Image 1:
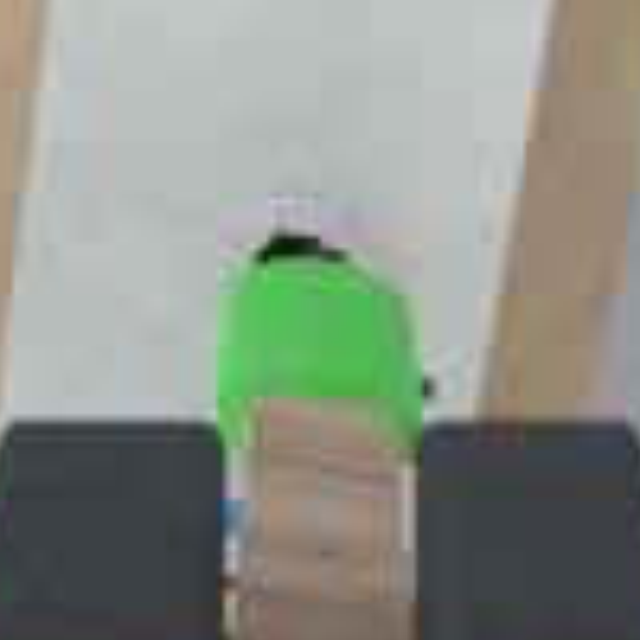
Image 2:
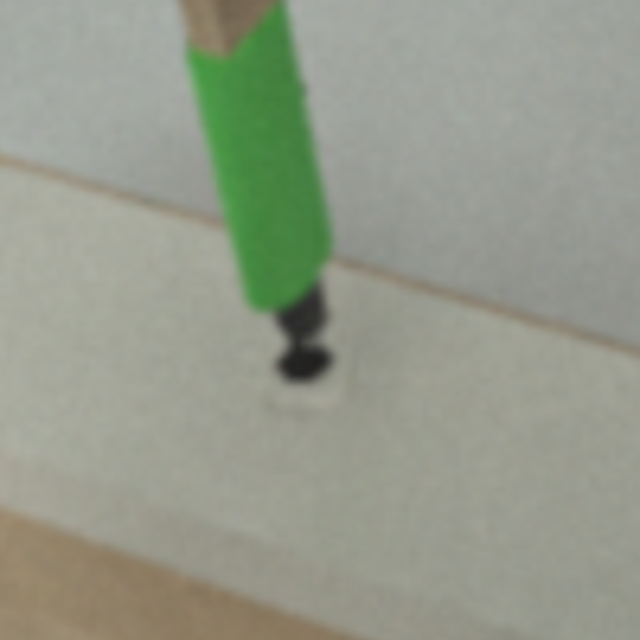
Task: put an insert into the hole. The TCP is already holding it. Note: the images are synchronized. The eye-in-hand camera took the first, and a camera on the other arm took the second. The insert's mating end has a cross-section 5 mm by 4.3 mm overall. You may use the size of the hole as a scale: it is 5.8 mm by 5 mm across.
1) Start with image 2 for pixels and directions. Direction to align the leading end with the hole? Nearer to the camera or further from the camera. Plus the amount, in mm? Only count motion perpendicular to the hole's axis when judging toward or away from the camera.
nearer, 2 mm
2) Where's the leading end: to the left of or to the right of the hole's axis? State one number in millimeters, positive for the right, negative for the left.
+1
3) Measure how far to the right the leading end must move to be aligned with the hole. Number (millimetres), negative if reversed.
-1
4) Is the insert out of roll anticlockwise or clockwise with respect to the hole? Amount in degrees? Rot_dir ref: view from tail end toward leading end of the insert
0°
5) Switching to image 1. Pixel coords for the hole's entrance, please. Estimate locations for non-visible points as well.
(292, 272)
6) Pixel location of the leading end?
(319, 279)
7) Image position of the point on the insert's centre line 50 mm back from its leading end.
(319, 520)
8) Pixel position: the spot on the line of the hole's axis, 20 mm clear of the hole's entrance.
(291, 354)
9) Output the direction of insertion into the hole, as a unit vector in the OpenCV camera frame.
[0.00, -0.36, 0.93]
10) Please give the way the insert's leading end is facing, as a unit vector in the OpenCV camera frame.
[0.00, -0.36, 0.93]
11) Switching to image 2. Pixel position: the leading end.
(303, 324)
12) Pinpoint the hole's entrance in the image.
(304, 362)
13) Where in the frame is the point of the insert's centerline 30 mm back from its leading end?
(244, 61)
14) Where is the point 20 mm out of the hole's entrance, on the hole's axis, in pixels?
(268, 197)
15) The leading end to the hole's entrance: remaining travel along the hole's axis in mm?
3 mm
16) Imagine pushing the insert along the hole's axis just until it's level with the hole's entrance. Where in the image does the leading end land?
(308, 348)
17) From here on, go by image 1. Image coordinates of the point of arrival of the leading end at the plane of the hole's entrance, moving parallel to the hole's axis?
(319, 267)
